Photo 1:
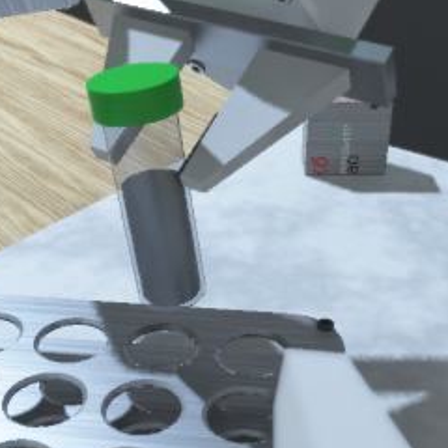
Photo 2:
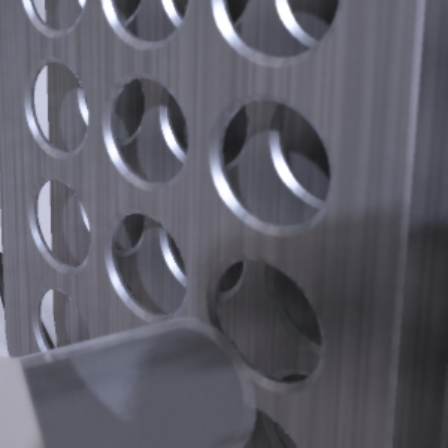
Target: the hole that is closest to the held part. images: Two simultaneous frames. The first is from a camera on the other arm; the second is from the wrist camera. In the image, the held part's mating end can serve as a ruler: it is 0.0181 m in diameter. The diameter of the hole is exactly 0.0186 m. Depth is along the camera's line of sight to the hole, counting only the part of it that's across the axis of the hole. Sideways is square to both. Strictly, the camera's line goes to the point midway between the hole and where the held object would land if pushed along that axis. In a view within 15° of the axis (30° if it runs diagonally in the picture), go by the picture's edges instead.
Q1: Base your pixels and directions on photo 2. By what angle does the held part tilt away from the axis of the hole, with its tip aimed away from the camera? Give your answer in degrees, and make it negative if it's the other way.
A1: +5
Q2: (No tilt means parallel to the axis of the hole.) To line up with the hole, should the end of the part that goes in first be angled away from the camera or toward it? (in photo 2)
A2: toward
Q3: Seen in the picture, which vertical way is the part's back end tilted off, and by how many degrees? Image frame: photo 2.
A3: Up, 5°
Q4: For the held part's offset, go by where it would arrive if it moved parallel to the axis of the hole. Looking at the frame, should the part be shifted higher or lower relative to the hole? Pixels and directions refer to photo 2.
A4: Higher
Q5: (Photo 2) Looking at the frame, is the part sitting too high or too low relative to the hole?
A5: Too low
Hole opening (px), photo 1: x=162, y=345
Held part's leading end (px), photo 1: x=173, y=295
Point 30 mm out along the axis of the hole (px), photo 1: x=157, y=249
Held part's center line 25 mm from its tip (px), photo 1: x=157, y=211
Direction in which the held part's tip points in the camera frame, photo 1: [0.12, 0.87, 0.48]
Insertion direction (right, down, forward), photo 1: [-0.01, 0.87, 0.49]
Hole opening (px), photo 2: x=261, y=322
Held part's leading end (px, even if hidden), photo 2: x=205, y=382
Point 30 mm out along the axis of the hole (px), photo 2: x=110, y=391
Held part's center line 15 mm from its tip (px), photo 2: x=125, y=408
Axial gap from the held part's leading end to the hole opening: 15.0 mm
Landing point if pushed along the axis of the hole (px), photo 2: x=274, y=348
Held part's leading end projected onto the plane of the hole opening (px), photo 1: x=174, y=340
